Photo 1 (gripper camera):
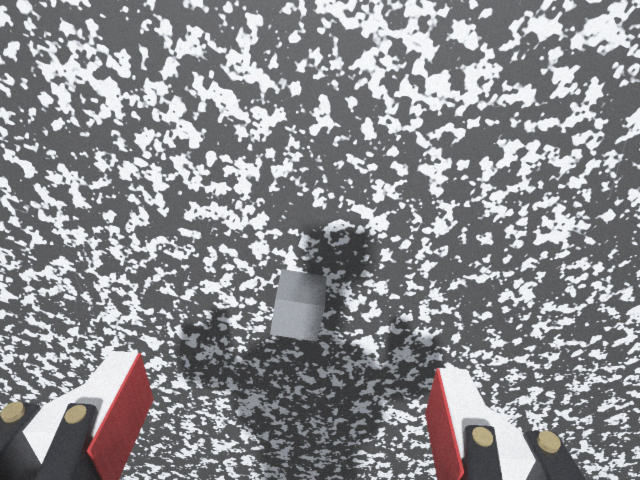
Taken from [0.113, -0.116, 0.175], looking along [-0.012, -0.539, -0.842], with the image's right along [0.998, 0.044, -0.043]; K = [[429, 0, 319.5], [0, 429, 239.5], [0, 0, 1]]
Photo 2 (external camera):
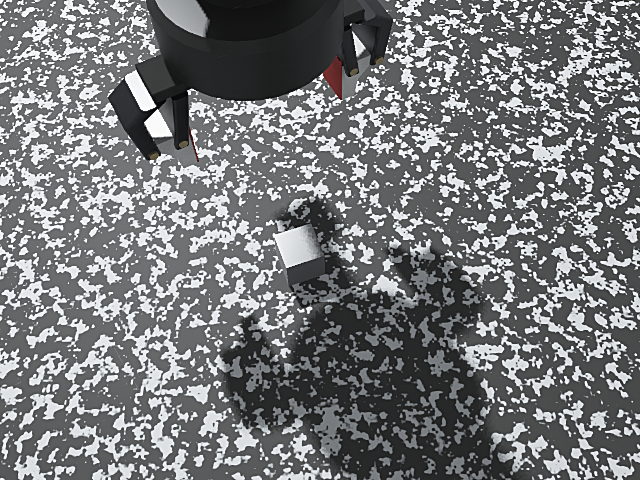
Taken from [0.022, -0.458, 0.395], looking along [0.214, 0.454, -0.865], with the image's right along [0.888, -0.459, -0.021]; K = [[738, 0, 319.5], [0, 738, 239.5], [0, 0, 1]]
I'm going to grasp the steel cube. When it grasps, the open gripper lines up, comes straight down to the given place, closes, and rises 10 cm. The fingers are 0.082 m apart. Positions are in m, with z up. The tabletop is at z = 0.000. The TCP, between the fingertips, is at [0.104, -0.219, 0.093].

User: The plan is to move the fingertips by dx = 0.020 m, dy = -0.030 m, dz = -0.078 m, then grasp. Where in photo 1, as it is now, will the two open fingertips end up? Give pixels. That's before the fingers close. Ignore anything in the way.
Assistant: [260, 291] and [431, 299]

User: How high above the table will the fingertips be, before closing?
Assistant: 0.015 m

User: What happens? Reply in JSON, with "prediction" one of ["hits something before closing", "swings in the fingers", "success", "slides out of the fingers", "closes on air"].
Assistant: {"prediction": "success"}
